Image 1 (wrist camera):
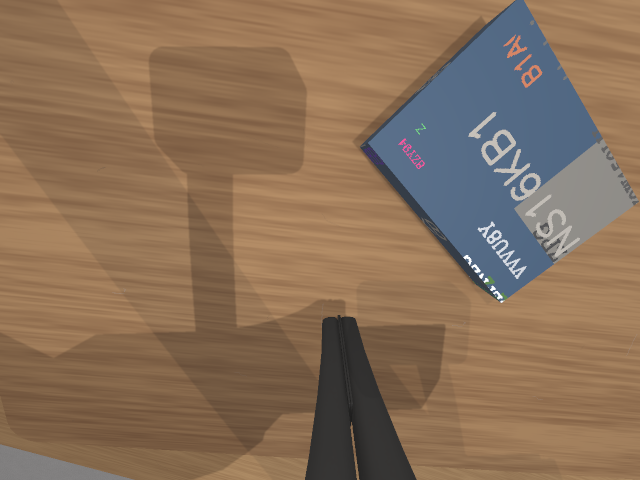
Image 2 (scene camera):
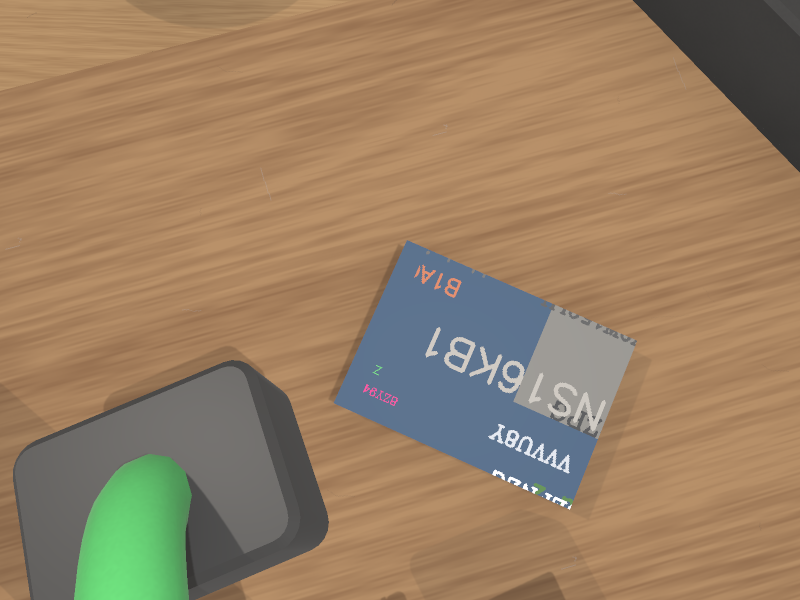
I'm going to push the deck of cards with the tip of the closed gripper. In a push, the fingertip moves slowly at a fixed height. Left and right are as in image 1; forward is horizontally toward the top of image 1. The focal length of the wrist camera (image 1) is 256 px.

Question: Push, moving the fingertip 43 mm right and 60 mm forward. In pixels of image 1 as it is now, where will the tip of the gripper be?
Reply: [449, 193]

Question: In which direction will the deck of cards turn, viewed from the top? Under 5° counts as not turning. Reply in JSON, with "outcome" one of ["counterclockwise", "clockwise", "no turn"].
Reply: {"outcome": "clockwise"}
